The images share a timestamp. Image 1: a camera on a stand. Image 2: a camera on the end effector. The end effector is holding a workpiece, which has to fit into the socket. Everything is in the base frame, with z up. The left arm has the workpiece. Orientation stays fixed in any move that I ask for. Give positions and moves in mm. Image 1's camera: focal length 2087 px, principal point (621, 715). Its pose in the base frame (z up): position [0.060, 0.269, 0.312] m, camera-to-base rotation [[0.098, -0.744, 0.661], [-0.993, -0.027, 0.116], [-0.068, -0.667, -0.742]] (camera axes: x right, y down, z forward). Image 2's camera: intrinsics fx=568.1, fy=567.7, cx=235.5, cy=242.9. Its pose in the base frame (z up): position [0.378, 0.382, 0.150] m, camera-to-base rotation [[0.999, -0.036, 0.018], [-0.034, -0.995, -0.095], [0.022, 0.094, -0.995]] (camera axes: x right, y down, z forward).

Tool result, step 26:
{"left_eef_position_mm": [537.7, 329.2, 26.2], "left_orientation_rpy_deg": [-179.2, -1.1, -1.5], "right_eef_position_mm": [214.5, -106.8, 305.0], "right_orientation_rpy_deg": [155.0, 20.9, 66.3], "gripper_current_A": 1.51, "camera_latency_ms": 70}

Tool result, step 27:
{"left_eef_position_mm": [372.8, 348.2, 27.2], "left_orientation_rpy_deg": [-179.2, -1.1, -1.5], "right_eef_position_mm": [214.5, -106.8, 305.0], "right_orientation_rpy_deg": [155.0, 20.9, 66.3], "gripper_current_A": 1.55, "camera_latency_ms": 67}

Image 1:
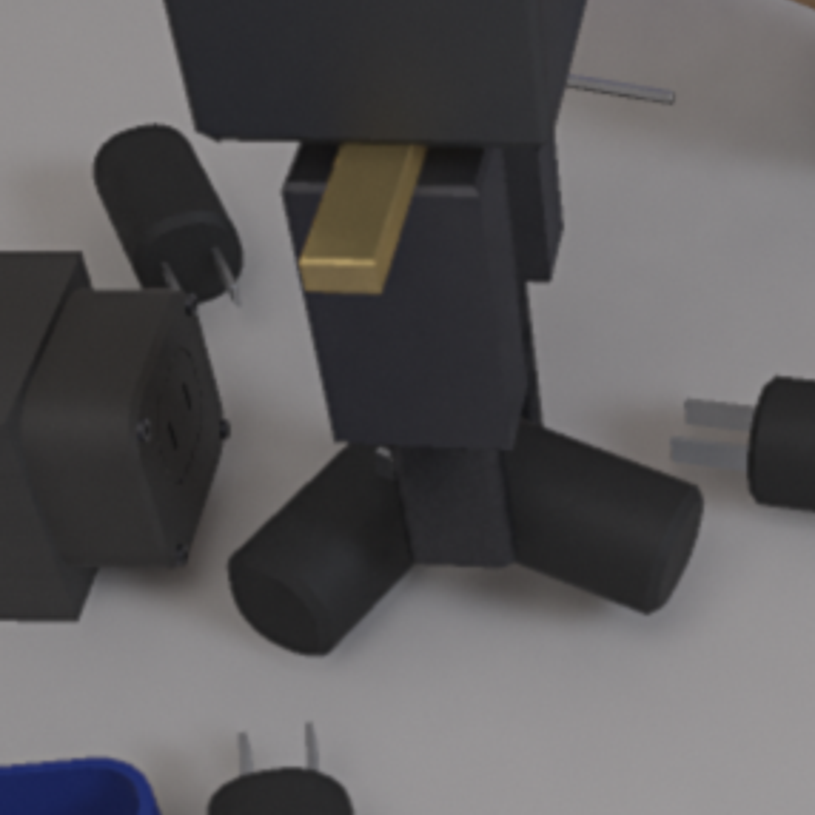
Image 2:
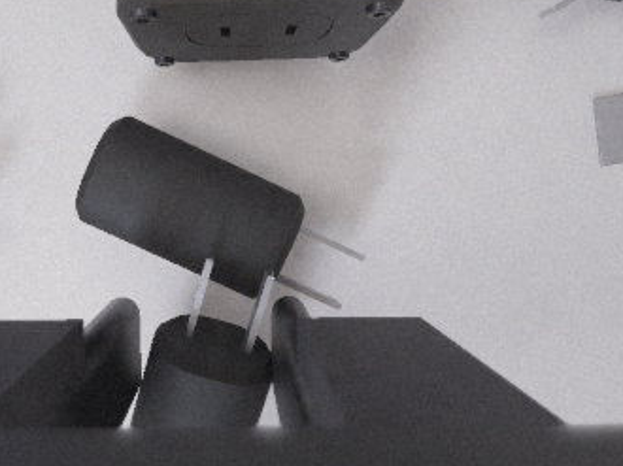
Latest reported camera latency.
67 ms
